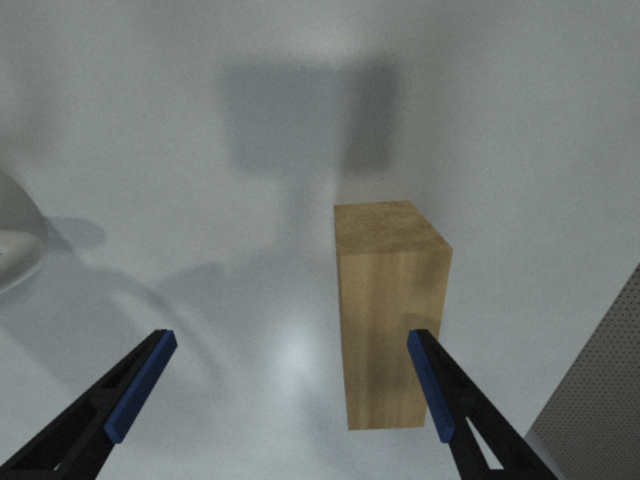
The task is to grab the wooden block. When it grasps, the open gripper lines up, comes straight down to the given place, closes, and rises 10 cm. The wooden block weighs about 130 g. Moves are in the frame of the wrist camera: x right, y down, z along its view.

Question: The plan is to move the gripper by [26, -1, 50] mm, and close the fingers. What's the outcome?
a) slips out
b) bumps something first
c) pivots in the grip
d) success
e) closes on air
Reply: d

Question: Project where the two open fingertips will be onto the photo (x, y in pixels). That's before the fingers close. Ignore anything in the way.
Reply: [273, 302] and [426, 302]

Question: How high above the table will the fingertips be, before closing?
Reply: 17 mm
